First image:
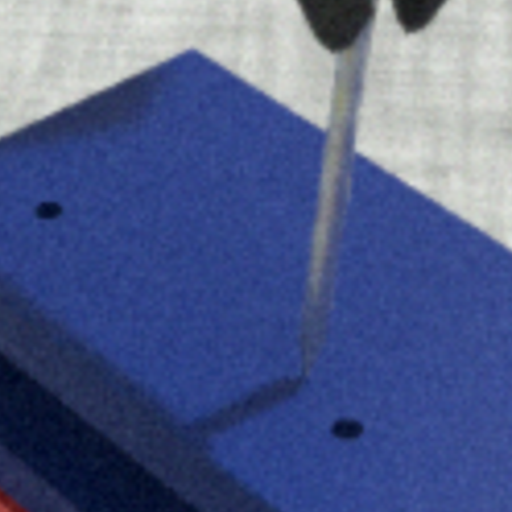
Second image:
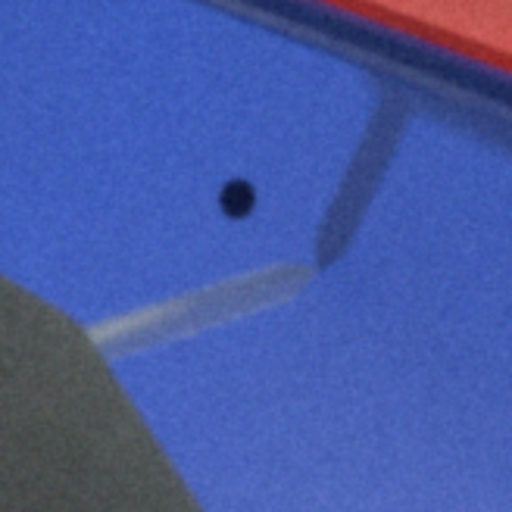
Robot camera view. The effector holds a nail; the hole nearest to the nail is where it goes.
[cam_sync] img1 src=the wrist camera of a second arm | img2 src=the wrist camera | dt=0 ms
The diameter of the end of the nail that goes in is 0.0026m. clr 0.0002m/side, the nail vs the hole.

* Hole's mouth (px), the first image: (346, 429)
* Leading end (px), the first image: (306, 375)
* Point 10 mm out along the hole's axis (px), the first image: (351, 335)
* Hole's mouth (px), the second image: (237, 198)
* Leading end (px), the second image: (317, 270)
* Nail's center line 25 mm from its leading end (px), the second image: (98, 343)
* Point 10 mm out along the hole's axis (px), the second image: (160, 198)
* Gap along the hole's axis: 0 mm
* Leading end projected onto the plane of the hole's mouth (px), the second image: (318, 270)
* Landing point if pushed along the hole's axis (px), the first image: (306, 377)
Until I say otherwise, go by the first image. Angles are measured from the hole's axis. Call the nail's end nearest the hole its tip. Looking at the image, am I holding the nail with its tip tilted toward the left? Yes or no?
Yes
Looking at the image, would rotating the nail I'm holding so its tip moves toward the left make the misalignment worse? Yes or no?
Yes
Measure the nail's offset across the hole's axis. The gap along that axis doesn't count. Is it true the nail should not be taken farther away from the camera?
Yes
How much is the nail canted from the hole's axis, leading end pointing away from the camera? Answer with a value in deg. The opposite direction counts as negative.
-7
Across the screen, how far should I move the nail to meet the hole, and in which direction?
4 mm to the right
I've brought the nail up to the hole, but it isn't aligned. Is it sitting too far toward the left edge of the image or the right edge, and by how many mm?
The left edge, 4 mm
